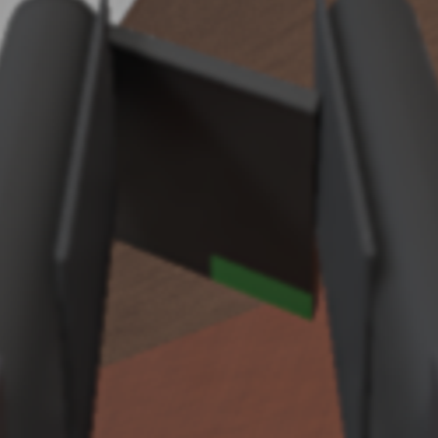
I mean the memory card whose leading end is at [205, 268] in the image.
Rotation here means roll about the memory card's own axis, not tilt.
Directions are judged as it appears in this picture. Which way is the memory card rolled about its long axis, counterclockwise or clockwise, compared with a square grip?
Clockwise
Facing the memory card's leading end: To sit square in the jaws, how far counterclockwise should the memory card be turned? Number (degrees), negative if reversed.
-25
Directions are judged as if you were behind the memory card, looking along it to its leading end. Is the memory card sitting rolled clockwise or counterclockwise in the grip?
Clockwise
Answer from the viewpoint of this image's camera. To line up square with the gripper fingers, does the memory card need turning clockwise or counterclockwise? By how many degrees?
25° counterclockwise
